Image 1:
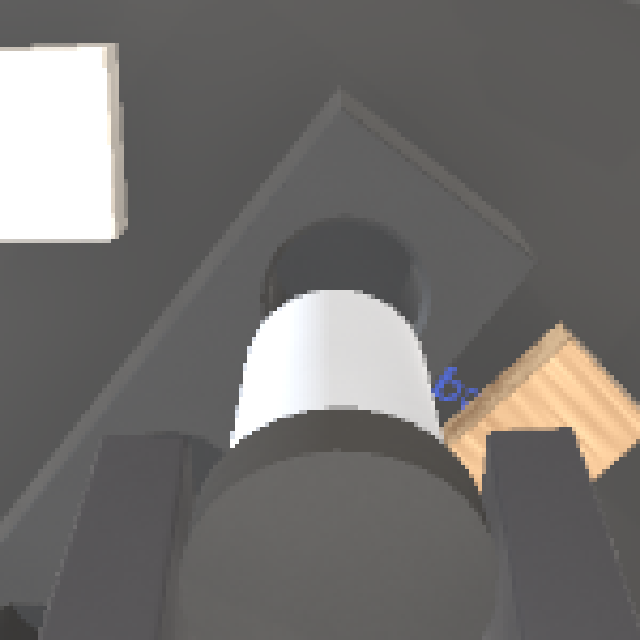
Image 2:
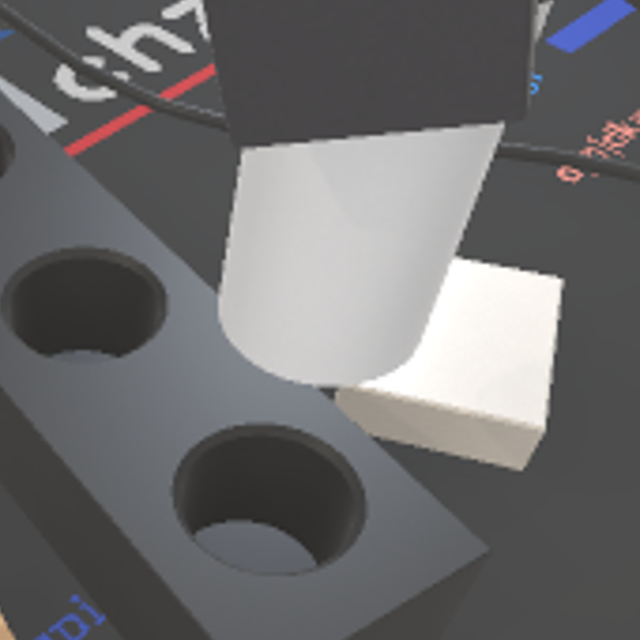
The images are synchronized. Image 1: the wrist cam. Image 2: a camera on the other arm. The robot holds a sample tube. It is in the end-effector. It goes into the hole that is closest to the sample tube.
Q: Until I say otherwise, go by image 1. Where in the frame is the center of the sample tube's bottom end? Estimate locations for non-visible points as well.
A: (335, 371)
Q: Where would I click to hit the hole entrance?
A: (345, 298)
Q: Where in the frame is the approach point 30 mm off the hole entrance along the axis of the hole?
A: (350, 365)
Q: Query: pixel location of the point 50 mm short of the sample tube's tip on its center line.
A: (339, 569)
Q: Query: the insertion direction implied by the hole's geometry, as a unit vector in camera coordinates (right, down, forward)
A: [0.06, -0.24, 0.97]
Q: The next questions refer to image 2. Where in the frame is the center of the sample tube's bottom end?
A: (318, 318)
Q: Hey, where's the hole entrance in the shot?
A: (268, 496)
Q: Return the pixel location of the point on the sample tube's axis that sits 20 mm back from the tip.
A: (356, 175)
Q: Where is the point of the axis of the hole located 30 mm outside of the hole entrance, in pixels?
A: (308, 347)
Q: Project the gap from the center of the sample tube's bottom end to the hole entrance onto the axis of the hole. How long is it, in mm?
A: 33 mm
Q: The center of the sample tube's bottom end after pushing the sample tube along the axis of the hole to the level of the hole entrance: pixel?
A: (273, 485)
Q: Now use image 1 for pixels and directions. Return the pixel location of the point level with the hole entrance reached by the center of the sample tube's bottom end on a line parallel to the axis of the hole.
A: (332, 297)
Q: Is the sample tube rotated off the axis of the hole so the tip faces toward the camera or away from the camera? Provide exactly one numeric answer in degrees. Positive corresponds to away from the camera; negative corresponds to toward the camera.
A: 0
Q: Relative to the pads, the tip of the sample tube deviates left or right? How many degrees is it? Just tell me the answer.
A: 0 deg
